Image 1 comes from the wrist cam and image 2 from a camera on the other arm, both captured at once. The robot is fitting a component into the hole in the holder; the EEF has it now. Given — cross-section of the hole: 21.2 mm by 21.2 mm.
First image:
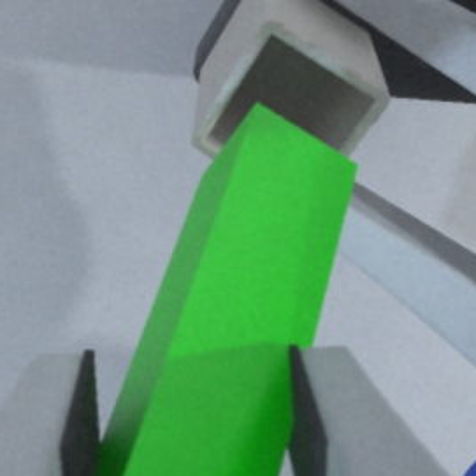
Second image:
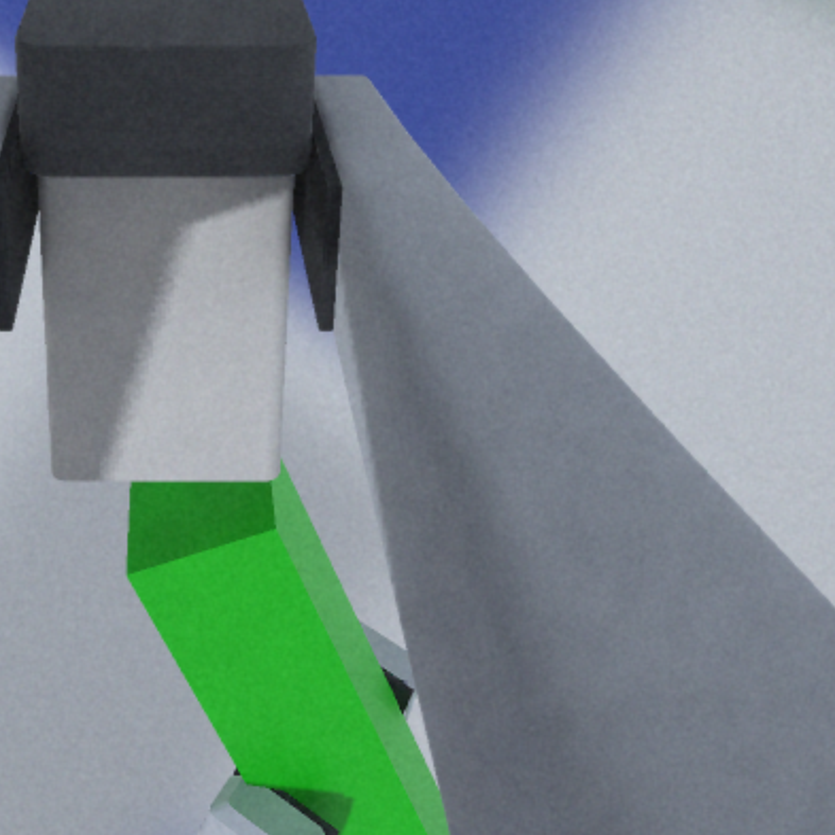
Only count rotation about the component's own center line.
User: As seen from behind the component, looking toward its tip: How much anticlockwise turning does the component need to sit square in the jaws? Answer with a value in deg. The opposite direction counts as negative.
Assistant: +28
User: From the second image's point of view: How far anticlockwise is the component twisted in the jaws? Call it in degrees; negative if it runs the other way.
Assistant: +28
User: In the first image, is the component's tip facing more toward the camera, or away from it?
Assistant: Away
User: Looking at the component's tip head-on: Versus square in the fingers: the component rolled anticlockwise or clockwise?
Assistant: Anticlockwise
